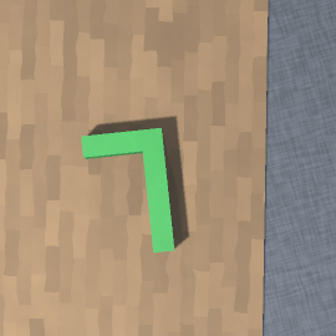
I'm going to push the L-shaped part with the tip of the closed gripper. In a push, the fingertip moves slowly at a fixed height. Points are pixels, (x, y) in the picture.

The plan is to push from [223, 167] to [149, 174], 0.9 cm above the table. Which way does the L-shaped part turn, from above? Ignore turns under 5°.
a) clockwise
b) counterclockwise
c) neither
c
